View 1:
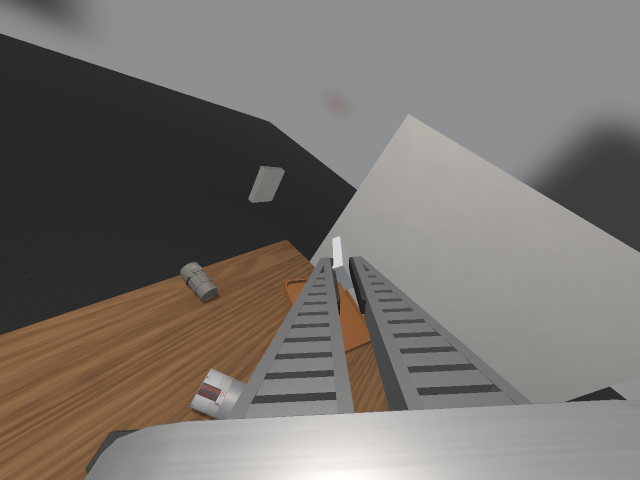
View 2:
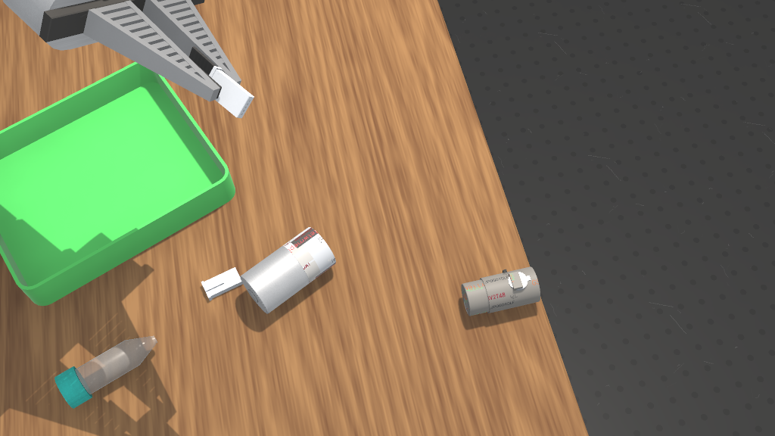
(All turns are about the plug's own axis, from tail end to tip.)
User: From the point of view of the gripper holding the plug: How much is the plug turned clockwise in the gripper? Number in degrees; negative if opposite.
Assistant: -23
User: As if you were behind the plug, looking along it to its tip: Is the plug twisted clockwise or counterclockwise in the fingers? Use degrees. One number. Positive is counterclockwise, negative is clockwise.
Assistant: 23
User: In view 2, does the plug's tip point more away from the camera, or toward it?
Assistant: toward
